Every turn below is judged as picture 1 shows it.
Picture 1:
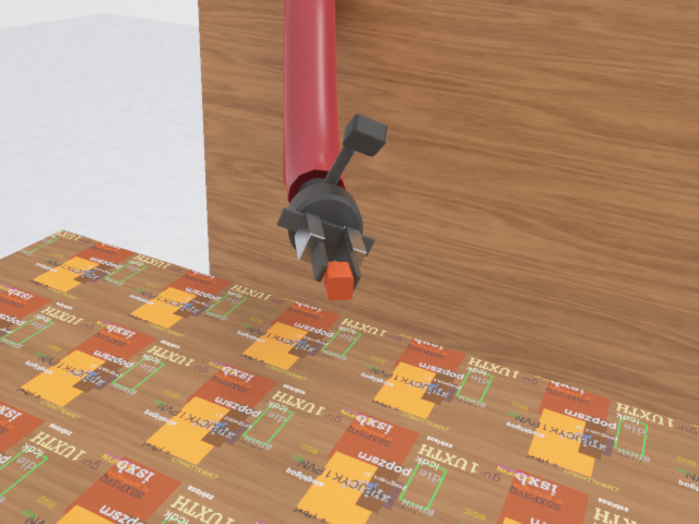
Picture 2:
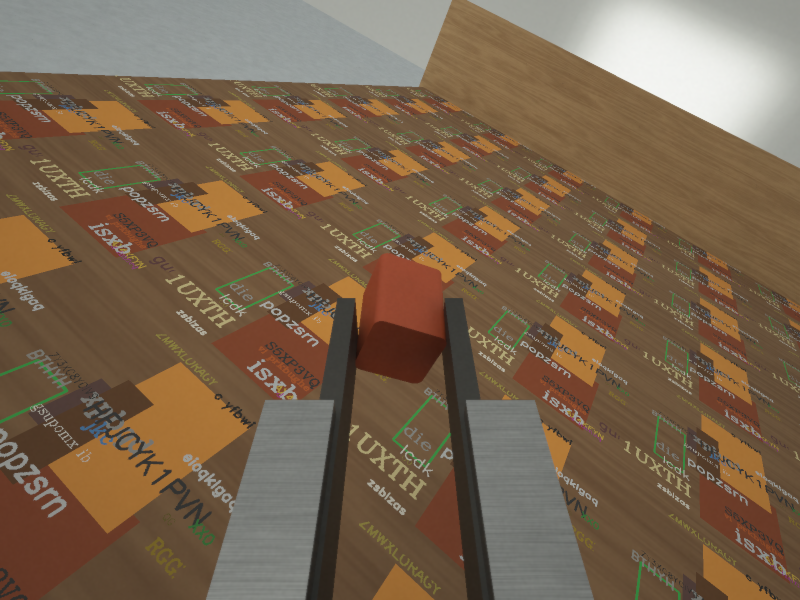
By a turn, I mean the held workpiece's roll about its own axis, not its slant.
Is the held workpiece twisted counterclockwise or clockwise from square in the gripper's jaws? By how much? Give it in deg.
21° counterclockwise
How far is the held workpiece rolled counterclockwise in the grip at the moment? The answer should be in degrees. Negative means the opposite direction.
21
